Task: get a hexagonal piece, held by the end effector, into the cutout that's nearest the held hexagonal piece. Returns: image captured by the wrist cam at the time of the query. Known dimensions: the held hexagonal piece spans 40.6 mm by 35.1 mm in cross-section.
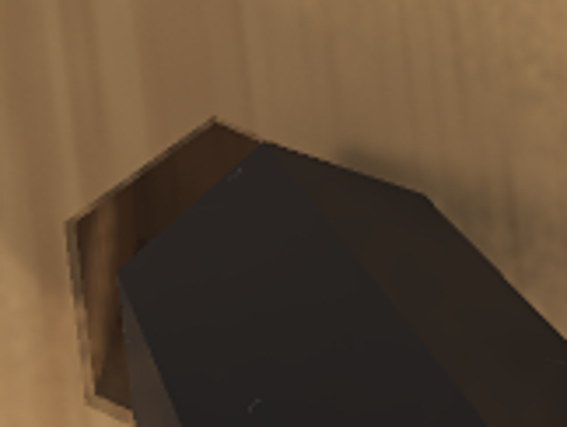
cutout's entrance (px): [235, 300]
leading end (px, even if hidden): [281, 316]
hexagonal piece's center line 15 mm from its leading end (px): [326, 389]
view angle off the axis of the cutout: 28°
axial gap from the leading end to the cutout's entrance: 7 mm
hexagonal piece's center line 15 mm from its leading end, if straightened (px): [276, 396]
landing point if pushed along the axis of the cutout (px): [283, 284]
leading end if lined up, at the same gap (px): [231, 332]
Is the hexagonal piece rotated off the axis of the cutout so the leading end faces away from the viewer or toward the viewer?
away
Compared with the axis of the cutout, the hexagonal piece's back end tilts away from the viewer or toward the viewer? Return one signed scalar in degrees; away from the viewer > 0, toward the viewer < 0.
-3
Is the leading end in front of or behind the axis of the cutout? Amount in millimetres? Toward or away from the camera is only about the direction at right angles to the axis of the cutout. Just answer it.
in front, 2 mm
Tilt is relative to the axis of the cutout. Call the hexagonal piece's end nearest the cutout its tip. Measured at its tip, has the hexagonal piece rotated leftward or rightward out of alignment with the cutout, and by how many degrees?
Leftward, 19°
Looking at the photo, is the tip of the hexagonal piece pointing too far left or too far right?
It's pointing too far left.
